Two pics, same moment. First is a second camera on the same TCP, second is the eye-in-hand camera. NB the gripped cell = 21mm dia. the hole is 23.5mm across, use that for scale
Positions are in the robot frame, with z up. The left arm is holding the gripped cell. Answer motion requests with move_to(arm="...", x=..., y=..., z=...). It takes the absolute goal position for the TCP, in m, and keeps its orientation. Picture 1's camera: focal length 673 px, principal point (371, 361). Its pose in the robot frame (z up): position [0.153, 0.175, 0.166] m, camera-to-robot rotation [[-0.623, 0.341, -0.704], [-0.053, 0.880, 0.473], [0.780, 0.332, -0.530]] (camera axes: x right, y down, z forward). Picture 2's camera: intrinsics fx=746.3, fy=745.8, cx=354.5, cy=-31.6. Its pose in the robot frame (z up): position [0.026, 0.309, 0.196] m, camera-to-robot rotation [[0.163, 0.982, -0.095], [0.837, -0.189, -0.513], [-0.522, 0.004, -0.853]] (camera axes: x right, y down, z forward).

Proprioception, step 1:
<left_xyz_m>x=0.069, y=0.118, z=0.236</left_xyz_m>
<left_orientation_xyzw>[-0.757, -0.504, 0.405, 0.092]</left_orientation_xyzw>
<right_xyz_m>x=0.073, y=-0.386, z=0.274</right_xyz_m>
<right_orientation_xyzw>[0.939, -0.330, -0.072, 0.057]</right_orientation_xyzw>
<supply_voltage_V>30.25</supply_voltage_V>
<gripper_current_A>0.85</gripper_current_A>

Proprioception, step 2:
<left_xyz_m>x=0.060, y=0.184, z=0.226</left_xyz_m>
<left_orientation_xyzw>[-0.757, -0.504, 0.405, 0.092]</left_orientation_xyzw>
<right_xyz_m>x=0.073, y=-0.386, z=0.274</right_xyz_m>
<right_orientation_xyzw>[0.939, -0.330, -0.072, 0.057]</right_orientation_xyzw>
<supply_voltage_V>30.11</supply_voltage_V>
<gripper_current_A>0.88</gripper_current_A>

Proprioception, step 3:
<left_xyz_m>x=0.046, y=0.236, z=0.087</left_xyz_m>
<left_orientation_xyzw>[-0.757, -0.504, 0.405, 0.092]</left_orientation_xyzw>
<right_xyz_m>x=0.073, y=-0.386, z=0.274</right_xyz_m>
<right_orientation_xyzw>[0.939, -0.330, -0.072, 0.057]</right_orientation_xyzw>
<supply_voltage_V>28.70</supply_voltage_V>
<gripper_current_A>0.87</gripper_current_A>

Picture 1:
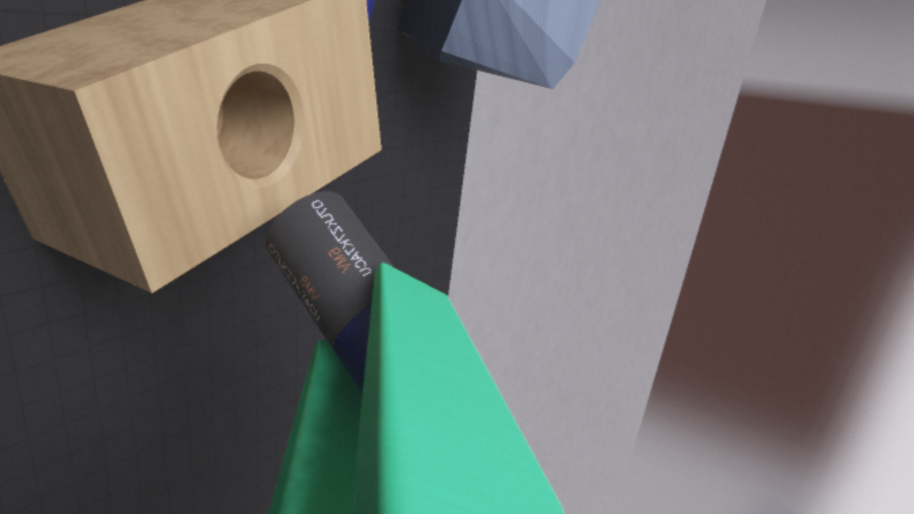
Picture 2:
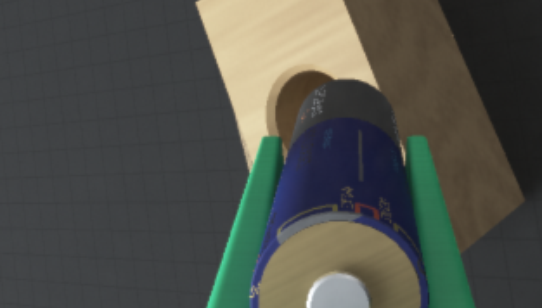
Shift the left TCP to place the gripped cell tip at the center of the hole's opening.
move_to(arm="left", x=0.045, y=0.217, z=0.073)
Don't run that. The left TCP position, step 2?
x=0.060, y=0.184, z=0.226
